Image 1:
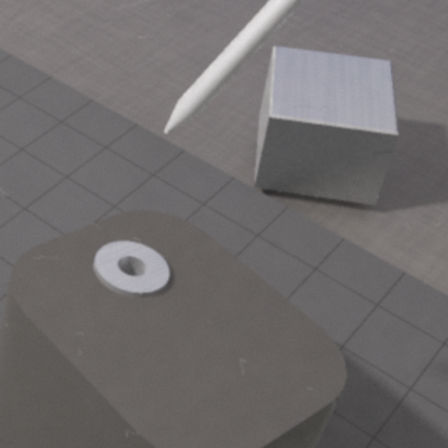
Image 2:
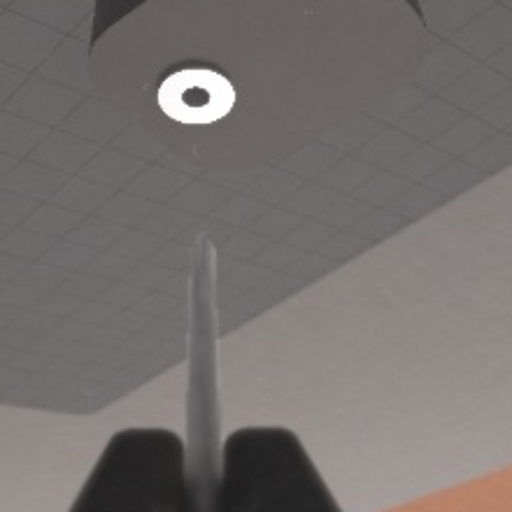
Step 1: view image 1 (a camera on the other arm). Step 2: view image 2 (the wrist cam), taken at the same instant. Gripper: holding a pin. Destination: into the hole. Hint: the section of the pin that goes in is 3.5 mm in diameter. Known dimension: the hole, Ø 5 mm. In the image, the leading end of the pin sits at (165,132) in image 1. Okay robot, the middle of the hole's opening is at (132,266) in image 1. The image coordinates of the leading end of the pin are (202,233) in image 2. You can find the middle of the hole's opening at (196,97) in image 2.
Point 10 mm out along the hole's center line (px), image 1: (144,219)
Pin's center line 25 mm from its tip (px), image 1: (280,8)
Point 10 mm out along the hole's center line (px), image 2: (196,141)
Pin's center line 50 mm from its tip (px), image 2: (204,495)
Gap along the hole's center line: 27.3 mm
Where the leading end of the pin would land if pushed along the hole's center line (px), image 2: (201,100)
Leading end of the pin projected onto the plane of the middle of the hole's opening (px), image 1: (128,269)

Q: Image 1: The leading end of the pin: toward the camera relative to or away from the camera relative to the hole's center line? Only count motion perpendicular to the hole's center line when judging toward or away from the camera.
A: Toward

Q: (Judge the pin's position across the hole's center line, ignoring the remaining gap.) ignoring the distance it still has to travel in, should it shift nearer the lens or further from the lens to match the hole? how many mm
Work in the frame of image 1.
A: further from the lens, 0.9 mm

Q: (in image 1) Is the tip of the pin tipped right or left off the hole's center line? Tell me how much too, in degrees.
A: Left, 25 degrees

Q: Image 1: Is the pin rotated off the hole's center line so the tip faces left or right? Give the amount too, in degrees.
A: Left, 25 degrees
